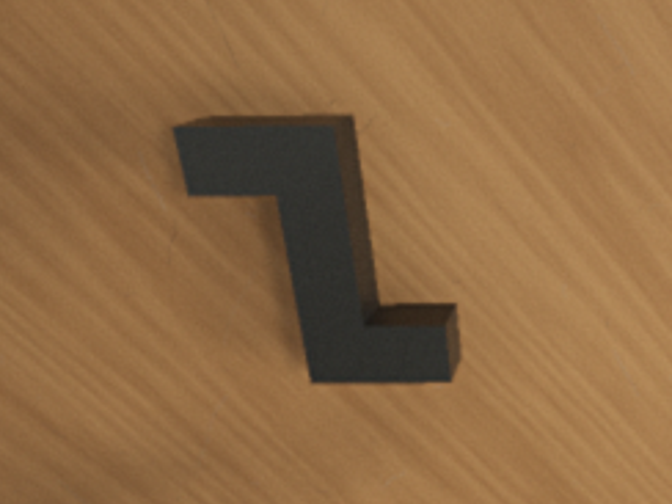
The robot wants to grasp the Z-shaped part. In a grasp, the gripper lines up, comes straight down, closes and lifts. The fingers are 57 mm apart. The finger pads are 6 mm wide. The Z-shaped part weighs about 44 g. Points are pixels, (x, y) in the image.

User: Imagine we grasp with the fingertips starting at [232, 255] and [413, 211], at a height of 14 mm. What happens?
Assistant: It's held firmly, and lifts cleanly.
